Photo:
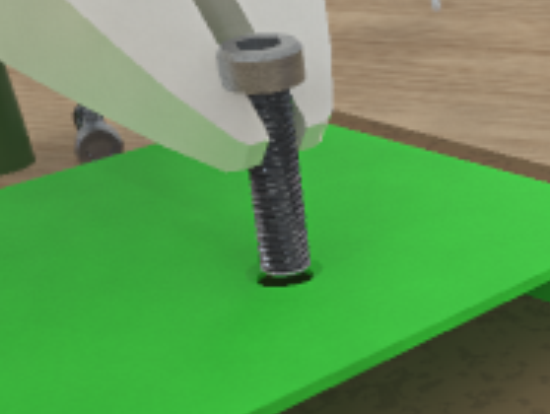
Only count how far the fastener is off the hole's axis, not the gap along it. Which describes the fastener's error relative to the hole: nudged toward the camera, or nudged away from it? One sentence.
It's nudged toward the camera.
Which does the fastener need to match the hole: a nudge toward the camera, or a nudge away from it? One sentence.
It needs a nudge away from the camera.
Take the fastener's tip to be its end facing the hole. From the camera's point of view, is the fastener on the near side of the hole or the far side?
The near side.
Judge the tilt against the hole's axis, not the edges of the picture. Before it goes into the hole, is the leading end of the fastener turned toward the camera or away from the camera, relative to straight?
away
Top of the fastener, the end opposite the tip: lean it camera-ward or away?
Away
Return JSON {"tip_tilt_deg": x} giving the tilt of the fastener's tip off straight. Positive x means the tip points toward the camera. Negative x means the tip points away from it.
{"tip_tilt_deg": -3}
